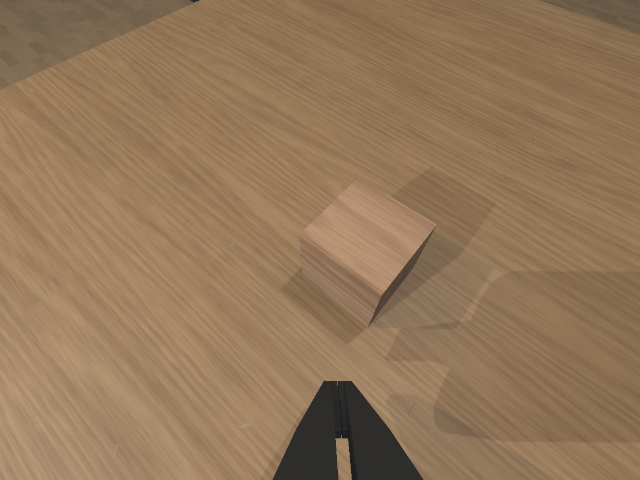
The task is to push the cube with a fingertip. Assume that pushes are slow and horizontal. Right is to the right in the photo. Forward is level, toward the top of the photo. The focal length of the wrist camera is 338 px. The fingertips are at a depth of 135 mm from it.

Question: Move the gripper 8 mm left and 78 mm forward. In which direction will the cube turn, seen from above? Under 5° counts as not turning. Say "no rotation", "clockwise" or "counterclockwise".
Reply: clockwise
